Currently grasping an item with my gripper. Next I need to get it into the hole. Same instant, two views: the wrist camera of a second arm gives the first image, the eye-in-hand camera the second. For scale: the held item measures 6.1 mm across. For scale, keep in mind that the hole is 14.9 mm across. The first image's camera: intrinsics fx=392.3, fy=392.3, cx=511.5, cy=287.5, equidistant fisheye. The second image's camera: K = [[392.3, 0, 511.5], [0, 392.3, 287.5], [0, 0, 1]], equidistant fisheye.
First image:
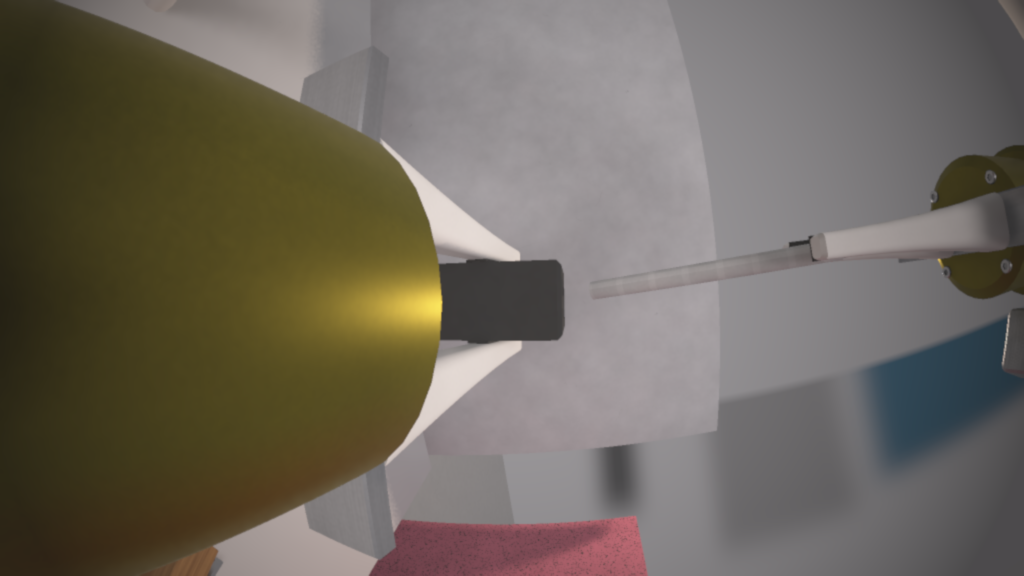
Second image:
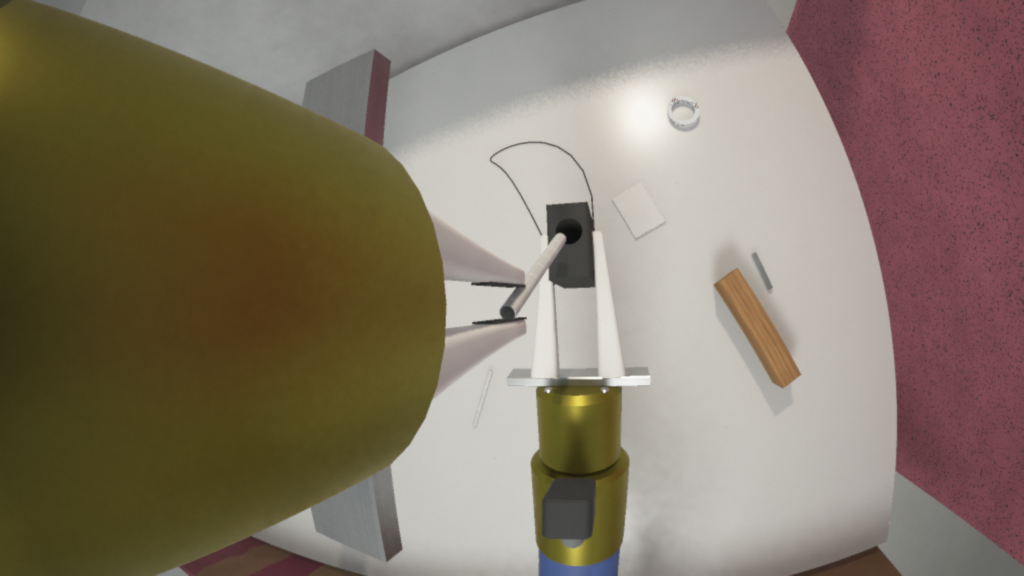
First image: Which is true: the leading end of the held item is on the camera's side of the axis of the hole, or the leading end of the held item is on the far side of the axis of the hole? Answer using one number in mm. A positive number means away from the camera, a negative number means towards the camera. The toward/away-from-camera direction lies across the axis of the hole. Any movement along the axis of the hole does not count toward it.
-6
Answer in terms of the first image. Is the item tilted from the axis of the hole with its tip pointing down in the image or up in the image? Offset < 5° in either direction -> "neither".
Down
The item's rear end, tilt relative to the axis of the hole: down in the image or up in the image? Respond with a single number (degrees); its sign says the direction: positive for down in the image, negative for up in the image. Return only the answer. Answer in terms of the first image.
-7
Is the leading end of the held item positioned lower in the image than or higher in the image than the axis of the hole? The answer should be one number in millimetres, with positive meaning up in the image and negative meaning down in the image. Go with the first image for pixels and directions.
+4
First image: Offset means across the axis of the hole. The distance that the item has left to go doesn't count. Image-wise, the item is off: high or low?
High
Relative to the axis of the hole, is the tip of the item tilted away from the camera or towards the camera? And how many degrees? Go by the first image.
Away, 28°
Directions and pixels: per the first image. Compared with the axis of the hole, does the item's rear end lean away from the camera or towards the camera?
Towards
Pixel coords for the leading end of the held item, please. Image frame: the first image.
(593, 290)
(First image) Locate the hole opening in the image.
(563, 301)
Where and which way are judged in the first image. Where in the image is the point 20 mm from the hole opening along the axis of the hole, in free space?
(619, 300)
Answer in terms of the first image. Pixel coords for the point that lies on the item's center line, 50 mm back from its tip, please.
(739, 266)
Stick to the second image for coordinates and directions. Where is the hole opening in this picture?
(568, 231)
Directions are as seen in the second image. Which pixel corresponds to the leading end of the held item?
(560, 239)
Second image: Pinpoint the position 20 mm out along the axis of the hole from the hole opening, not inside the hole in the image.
(564, 223)
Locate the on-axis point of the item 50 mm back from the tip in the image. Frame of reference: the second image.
(534, 275)
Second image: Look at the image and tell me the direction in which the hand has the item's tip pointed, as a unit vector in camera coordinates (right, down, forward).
[0.32, -0.41, 0.85]
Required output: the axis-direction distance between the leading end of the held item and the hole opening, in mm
10 mm
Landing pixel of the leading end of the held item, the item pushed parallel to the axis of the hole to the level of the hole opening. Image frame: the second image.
(562, 242)
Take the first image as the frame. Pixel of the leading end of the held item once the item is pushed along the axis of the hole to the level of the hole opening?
(563, 291)
